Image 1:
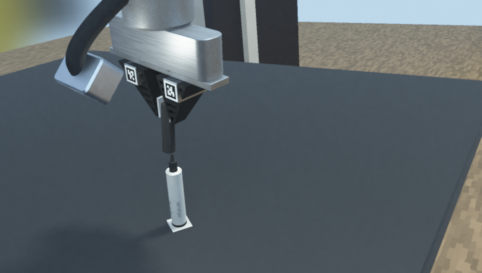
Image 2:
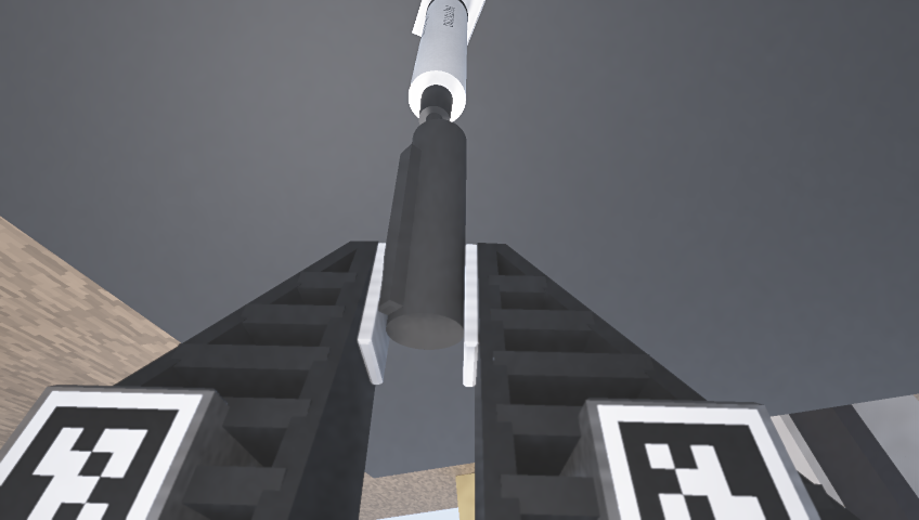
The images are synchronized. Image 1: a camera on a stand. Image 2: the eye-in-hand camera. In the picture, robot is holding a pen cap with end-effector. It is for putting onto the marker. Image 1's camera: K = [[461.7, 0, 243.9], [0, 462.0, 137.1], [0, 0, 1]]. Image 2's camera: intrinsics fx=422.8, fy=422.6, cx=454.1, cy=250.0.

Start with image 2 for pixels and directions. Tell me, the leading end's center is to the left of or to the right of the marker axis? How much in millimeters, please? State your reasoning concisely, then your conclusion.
Leading end at (439, 141), marker at (432, 135)
Gap along the axis ≈ 4.5 mm
Pushed straight on, it lands at (440, 130)
Its miss has a component of 7.5 px to the right
Scale that way ≈ 4.33 px/mm
Offset = 7.5 / 4.33 = 1.7 mm
=> 1.7 mm right
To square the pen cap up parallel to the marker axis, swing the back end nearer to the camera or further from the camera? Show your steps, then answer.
If it were straight, the pen cap would be seen about 32° from end-on
It's seen about 37° from end-on
Its back end leans 37 - 32 = 5° further from the camera, so its leading end points nearer to the camera
=> Nearer
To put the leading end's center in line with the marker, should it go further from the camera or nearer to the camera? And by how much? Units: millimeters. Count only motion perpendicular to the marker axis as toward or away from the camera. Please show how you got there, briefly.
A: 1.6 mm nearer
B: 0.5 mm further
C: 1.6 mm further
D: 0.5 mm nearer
Image 2: leading end at (439, 141), marker at (432, 135)
Image 1: leading end at (168, 150), marker at (171, 154)
Let g be the gap along the axis, d the offset away from image 2's camera, and s the offset to the right in image 2
s ≈ 1.7 mm
In image 2 it looks 1.0 mm out along the axis: 0.52 g + 0.85 d - 0.01 s = 1.0
In image 1 it looks 4.2 mm out along the axis: 0.85 g + 0.26 d + 0.46 s = 4.2
Solving: g = 4.5 mm, d = -1.6 mm
=> C
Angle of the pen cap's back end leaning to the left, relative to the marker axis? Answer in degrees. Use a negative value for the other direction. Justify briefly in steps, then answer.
Leading end at (439, 141)
30 mm back along its center line: (431, 245)
If it were straight, that would be at (430, 234)
The difference has a component of 2.7 px to the right
At about 5.67 px/mm, that's 2.7 / 5.67 = 0.5 mm
Its back end leans asin(0.5 / 30) = 1° that way, so its leading end points to the left
=> -1
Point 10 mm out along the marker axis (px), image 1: (170, 145)
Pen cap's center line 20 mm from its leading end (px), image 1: (168, 131)
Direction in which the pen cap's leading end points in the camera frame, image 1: [-0.05, 0.90, 0.43]
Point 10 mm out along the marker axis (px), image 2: (429, 160)
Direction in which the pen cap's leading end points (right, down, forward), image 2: [0.03, -0.78, 0.62]
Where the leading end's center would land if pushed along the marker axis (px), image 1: (169, 154)
